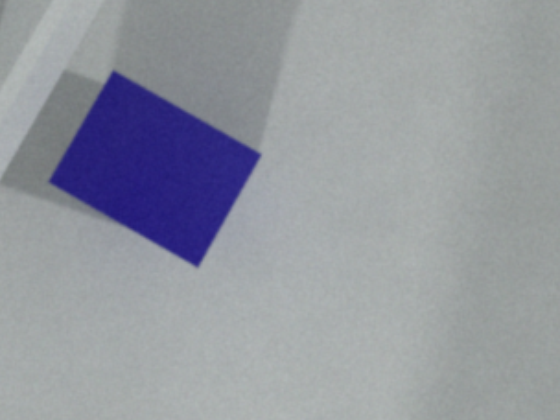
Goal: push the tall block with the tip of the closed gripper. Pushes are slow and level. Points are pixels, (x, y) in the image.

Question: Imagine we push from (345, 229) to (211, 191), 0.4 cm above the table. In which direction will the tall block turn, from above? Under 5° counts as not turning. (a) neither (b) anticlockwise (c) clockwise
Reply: a
